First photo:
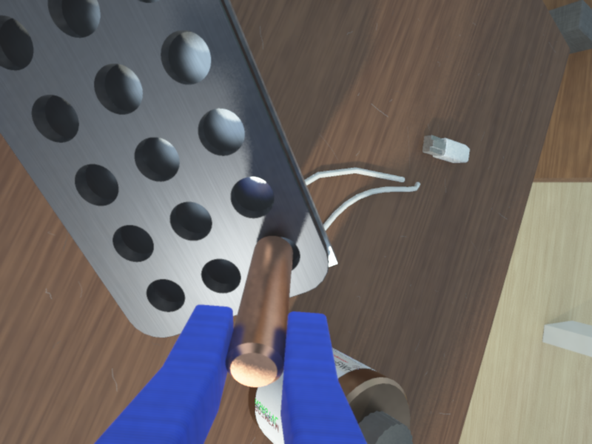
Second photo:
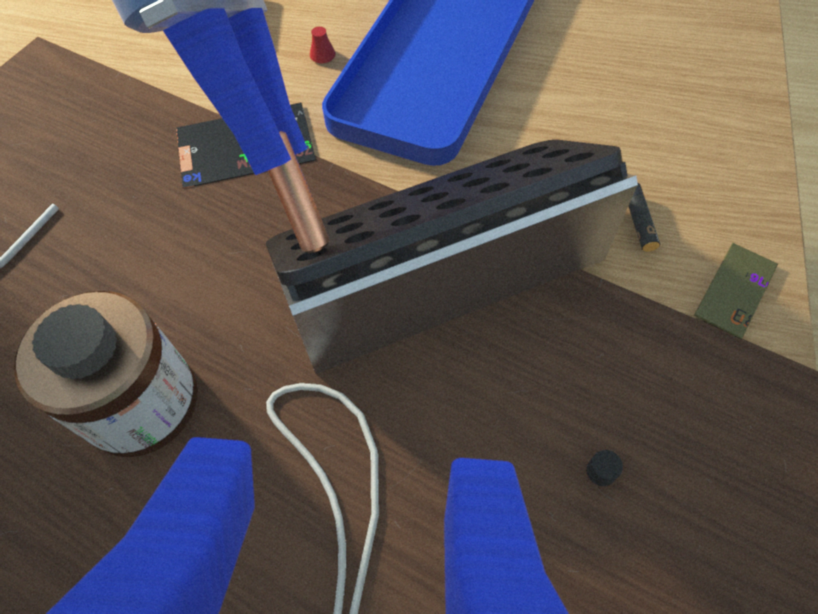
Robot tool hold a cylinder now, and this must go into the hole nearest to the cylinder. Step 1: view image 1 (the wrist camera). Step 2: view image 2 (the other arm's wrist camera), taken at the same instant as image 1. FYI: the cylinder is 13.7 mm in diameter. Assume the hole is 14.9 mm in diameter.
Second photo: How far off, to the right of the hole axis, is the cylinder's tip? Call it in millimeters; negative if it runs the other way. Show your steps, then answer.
Tip at (317, 248), hole at (311, 254)
Gap along the axis ≈ 1.7 mm
Pushed straight in, it lands at (318, 251)
Its miss has a component of 7.1 px right
Scale that way ≈ 2.18 px/mm
Offset = 7.1 / 2.18 = 3.3 mm
=> 3.3
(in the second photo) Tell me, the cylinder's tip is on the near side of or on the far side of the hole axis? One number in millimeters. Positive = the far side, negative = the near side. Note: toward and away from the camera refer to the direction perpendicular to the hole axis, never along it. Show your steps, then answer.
The second photo: tip at (317, 248), hole at (311, 254)
The first photo: tip at (273, 251), hole at (279, 255)
Let g be the gap along the axis, d the offset away from the second photo's camera, and s the offset to the right in the second photo
s ≈ 3.3 mm
In the second photo it looks 1.9 mm out along the axis: 0.97 g + 0.25 d = 1.9
In the first photo it looks -2.3 mm across the axis (right is positive): -0.89 d - 0.45 s = -2.3
Solving: g = 1.7 mm, d = 0.9 mm
=> 0.9
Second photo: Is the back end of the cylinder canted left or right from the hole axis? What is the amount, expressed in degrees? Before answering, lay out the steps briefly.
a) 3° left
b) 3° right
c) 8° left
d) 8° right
Tip at (317, 248)
30 mm back along its center line: (291, 186)
If it were straight, that would be at (295, 185)
The difference has a component of 3.6 px left
At about 2.26 px/mm, that's 3.6 / 2.26 = 1.6 mm
Its back end leans asin(1.6 / 30) = 3° that way, so its tip points right
=> a
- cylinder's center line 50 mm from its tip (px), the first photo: (255, 358)
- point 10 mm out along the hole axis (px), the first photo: (277, 269)
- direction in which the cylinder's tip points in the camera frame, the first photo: [0.03, -0.44, 0.90]
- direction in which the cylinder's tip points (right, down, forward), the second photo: [0.33, 0.87, 0.36]
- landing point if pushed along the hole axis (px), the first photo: (274, 248)
